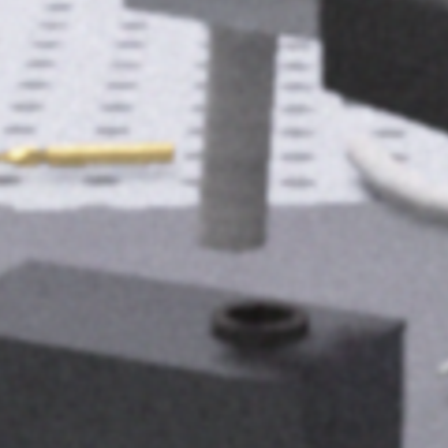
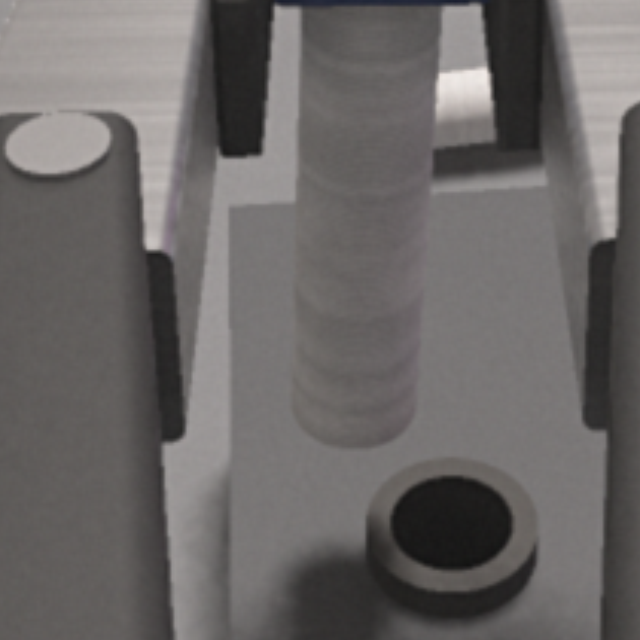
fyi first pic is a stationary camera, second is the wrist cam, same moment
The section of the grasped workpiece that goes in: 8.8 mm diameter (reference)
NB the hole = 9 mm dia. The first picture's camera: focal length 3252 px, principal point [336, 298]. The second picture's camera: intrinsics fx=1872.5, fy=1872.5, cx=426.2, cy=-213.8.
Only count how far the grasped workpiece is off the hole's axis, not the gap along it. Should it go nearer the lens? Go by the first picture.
No
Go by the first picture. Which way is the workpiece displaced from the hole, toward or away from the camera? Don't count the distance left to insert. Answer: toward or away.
toward
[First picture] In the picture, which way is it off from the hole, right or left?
left
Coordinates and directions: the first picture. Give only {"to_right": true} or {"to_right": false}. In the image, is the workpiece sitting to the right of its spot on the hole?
{"to_right": false}
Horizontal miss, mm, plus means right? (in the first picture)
-4 mm
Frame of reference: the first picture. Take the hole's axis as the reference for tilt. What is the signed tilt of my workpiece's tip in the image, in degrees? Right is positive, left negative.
-4°
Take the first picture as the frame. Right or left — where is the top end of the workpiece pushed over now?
It is pushed over to the right.
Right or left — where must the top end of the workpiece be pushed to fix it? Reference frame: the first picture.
It must be pushed to the left.
